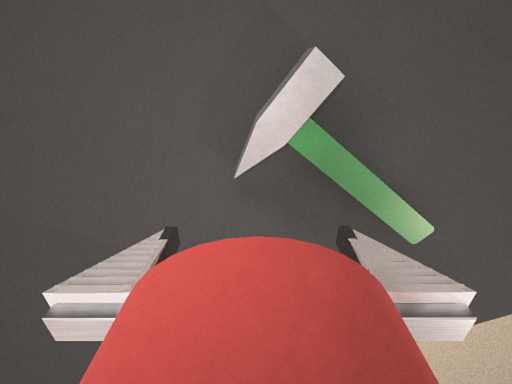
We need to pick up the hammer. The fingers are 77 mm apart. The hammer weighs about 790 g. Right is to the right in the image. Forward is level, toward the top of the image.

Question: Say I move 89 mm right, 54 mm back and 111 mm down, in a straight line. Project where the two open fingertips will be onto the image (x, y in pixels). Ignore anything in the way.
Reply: [308, 209] and [387, 209]

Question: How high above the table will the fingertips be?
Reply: 29 mm

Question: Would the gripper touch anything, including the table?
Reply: No.

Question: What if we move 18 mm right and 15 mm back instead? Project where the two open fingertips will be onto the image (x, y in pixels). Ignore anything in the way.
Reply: [217, 258] and [366, 257]

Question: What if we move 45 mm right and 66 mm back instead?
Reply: [268, 322] and [394, 322]

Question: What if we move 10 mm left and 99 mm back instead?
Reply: [184, 352] and [299, 352]

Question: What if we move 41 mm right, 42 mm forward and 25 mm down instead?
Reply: [262, 136] and [417, 135]

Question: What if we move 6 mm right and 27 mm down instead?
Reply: [201, 206] and [333, 206]

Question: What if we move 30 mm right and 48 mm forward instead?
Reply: [236, 138] and [430, 137]

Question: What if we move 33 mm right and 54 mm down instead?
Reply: [249, 186] and [363, 185]

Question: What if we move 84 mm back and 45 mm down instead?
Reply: [209, 284] and [305, 283]
